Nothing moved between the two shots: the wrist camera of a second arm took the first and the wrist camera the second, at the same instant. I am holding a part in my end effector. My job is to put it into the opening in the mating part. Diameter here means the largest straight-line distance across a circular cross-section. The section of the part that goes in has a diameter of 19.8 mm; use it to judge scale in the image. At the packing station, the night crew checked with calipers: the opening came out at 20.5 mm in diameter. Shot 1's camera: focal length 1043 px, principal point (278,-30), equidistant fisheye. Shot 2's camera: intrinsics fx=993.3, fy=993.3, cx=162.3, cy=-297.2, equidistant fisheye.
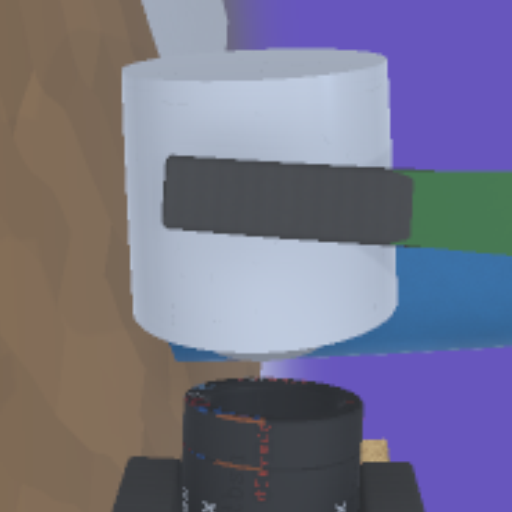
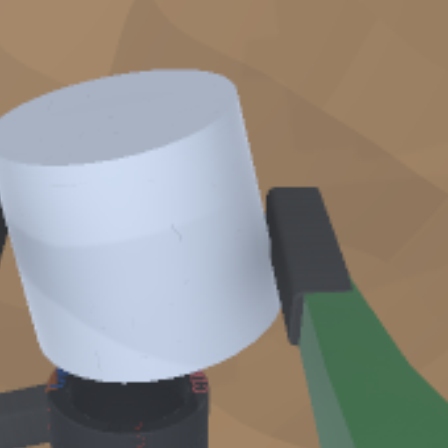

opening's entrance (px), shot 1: (274,397)
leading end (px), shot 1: (266,338)
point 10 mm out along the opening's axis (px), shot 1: (277,335)
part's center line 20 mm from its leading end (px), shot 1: (261,218)
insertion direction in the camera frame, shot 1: [-0.04, 0.99, -0.15]
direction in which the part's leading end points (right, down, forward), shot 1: [0.04, 1.00, 0.03]
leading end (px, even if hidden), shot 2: (166,340)
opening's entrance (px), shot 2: (127,385)
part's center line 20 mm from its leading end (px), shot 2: (142,244)
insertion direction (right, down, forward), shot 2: [0.01, 1.00, -0.02]
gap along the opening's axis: 8 mm
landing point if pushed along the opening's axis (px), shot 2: (166,375)
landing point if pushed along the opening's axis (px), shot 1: (264,386)
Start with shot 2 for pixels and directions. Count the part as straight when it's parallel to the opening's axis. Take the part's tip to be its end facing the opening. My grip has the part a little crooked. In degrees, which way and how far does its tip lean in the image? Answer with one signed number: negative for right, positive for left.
-11°
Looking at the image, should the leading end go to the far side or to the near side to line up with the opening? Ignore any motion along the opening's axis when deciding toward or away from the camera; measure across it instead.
near side
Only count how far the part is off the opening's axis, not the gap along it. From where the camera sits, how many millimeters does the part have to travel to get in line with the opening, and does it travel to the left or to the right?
7 mm, to the left
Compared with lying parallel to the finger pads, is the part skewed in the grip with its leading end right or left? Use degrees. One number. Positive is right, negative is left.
13
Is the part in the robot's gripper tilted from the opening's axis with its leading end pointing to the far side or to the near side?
near side
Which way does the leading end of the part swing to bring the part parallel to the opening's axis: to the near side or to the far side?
far side
